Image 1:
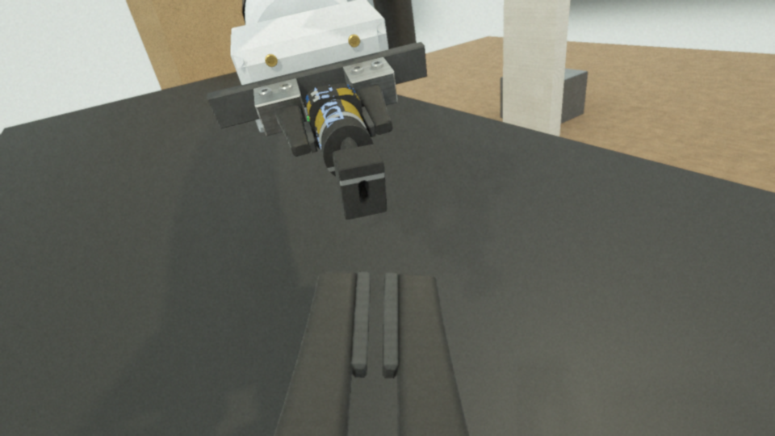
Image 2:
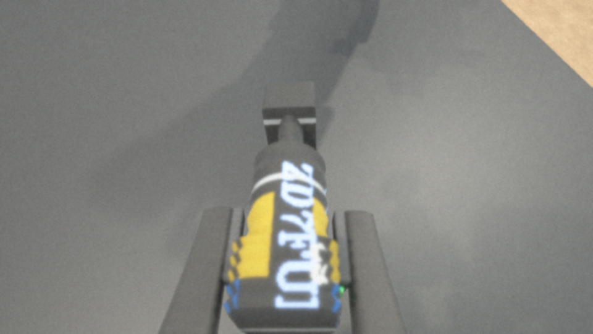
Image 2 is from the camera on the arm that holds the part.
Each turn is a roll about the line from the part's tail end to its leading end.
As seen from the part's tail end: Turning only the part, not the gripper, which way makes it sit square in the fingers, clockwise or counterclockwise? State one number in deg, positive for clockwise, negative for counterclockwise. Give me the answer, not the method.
+5.3
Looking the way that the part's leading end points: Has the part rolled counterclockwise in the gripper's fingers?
Yes
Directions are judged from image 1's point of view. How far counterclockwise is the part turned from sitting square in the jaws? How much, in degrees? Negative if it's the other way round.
-5.3
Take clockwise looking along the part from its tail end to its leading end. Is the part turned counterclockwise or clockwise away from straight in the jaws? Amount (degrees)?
5.3° counterclockwise
